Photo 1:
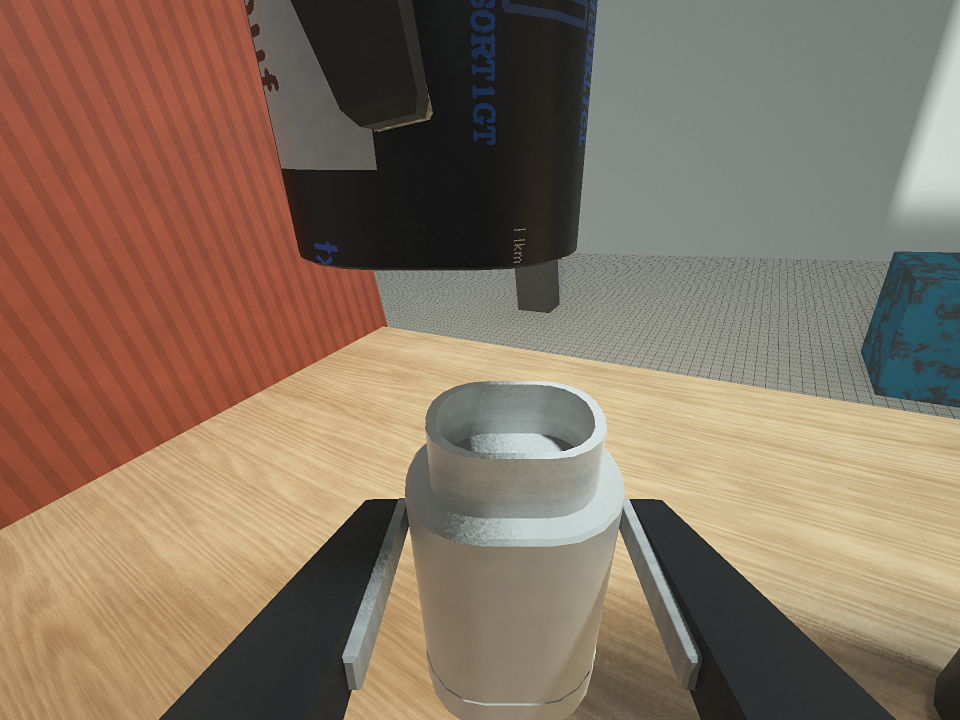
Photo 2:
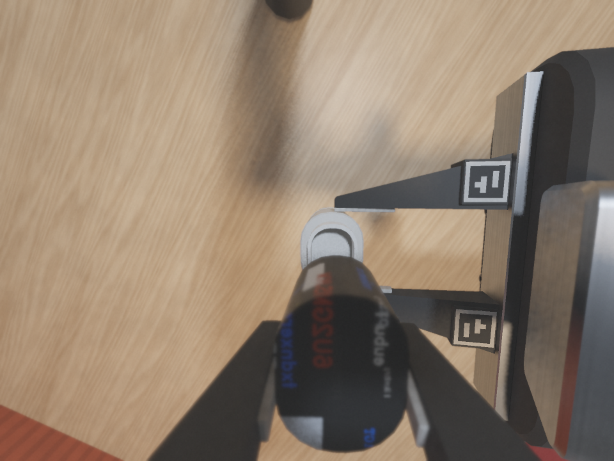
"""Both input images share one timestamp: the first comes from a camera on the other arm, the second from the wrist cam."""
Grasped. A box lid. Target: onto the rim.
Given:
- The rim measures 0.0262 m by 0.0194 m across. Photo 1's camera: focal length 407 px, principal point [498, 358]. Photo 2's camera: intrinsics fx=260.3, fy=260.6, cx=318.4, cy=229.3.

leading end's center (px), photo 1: [442, 244]
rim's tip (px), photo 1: [515, 414]
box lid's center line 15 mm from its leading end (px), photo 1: [433, 94]
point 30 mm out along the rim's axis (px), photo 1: [520, 196]
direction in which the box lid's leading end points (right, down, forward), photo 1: [0.00, 0.89, 0.45]
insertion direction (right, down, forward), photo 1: [0.00, 0.89, 0.46]
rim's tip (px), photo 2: [332, 257]
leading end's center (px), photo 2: [335, 305]
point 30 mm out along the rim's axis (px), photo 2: [335, 282]
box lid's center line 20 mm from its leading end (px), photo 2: [338, 342]
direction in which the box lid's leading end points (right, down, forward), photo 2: [0.04, -0.12, 0.99]
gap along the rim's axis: 24.7 mm
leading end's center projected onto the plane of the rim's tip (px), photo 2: [333, 280]
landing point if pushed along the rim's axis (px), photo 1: [453, 416]

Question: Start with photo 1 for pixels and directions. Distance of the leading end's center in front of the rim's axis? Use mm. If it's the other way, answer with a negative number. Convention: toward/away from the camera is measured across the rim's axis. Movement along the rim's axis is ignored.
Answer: 0.1

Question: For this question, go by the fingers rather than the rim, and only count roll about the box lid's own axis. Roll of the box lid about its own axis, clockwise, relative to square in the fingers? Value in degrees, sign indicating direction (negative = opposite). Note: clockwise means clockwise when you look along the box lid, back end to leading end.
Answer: 0.0
